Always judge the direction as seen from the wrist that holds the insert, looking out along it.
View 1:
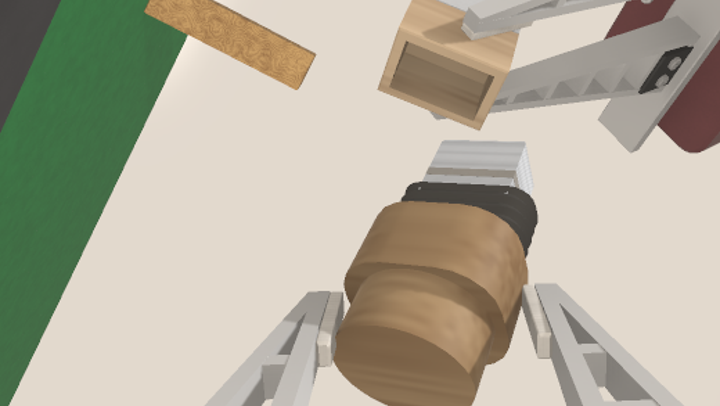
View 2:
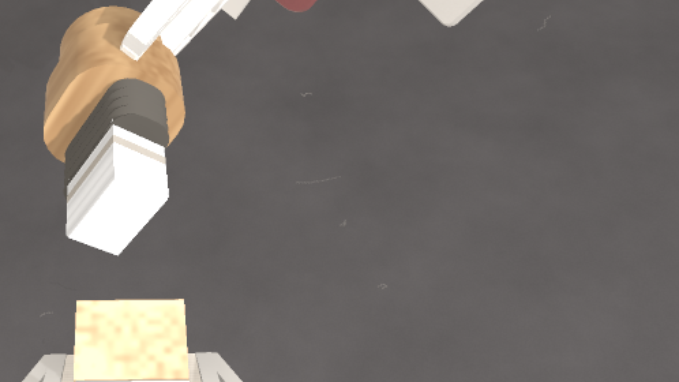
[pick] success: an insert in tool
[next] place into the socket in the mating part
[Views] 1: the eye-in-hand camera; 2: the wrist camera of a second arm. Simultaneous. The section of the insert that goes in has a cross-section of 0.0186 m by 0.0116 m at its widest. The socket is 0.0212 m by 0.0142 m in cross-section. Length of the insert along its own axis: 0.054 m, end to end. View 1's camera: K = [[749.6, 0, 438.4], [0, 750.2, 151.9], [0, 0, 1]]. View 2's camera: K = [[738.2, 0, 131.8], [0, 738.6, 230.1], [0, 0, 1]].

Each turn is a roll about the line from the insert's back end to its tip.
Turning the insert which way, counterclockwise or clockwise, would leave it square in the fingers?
Clockwise
